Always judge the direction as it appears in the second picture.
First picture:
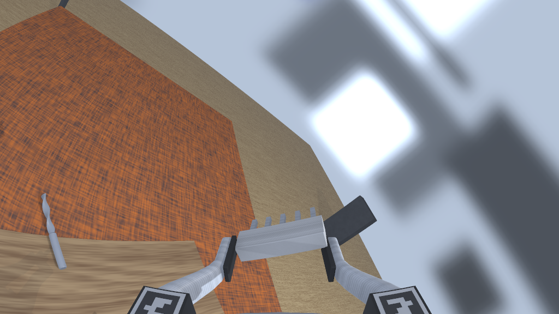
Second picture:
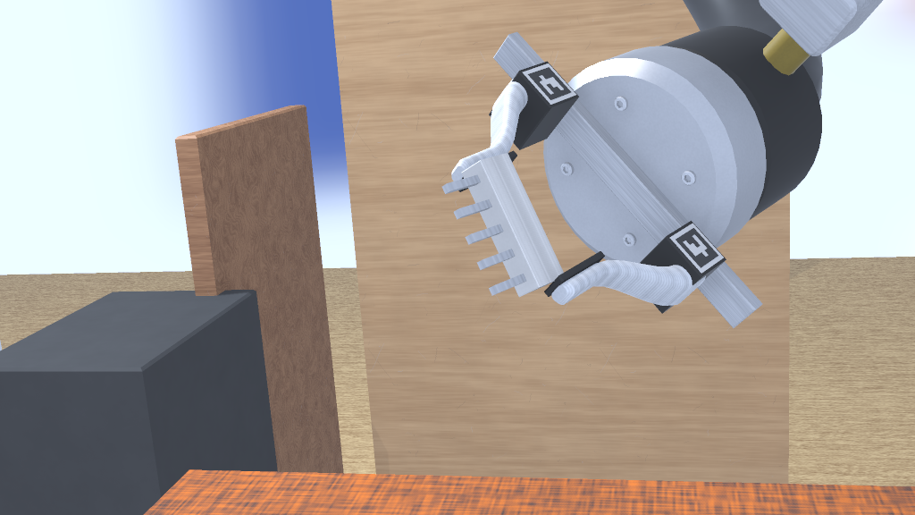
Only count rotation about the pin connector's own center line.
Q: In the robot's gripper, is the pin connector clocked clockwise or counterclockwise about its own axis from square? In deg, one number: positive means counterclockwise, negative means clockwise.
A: -16

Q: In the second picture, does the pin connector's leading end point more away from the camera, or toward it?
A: toward

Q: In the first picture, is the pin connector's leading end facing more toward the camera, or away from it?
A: away
